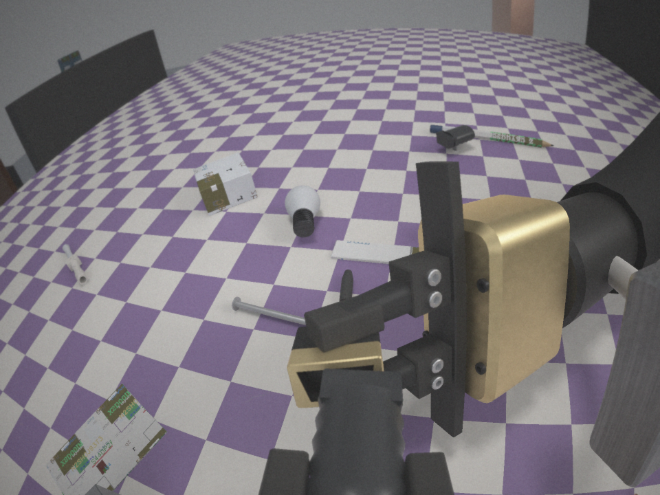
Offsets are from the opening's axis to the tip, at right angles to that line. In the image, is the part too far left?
No
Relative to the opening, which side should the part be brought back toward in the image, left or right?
Left
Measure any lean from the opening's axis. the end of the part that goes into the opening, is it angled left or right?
right
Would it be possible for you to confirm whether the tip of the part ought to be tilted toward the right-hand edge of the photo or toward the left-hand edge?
It ought to be tilted toward the left-hand edge.
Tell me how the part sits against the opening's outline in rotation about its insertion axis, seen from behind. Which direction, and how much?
Clockwise, 9.3 degrees
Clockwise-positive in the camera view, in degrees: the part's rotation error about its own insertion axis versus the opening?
9.3°
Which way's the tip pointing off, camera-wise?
Toward the camera.
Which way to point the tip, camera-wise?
Away from the camera.
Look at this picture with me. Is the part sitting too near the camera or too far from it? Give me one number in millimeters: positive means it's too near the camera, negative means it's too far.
+2.2 mm
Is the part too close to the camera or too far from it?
Too close
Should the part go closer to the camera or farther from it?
Farther
